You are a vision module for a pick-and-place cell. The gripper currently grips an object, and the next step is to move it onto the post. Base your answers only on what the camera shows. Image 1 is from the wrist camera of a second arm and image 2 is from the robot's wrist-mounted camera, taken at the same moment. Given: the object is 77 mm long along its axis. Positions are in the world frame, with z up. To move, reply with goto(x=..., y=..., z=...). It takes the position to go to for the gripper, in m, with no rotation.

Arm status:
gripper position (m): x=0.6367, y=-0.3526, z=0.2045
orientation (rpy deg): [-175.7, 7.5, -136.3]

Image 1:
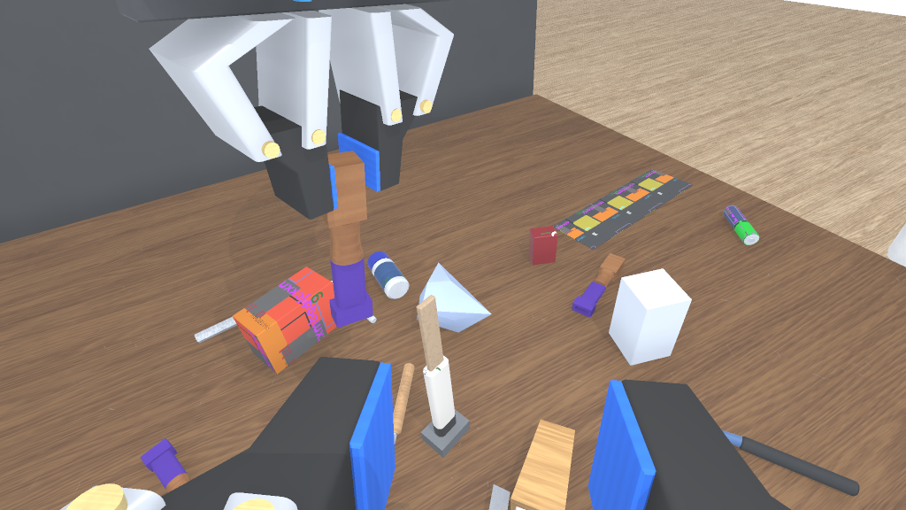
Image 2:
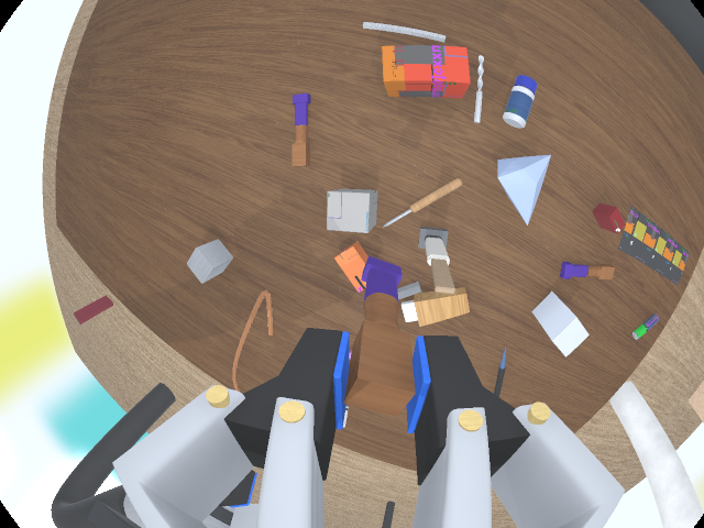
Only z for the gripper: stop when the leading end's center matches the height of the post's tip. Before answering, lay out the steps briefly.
Now at x=0.6367, y=-0.3526, z=0.2045
Move by x=0.0000, y=0.0000, z=-0.0102
x: 0.6367 + 0.0000 = 0.6367
y: -0.3526 + 0.0000 = -0.3526
z: 0.2045 - 0.0102 = 0.1943
=> goto(x=0.6367, y=-0.3526, z=0.1943)
